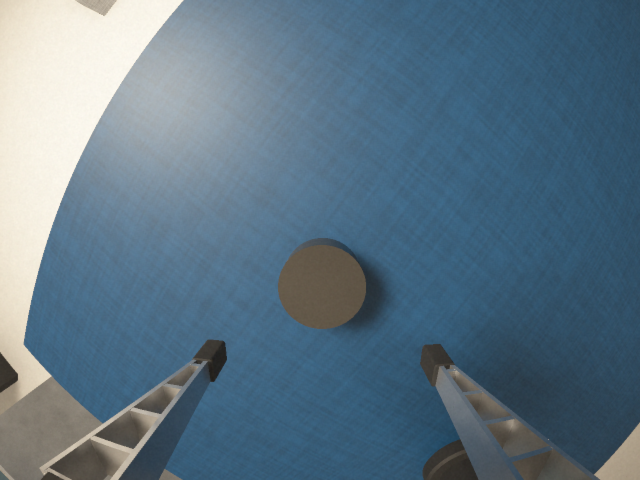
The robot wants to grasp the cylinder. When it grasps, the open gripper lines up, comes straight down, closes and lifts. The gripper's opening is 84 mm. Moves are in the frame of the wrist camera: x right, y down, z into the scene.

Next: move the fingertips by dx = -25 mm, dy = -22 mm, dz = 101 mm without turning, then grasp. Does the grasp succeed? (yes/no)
no
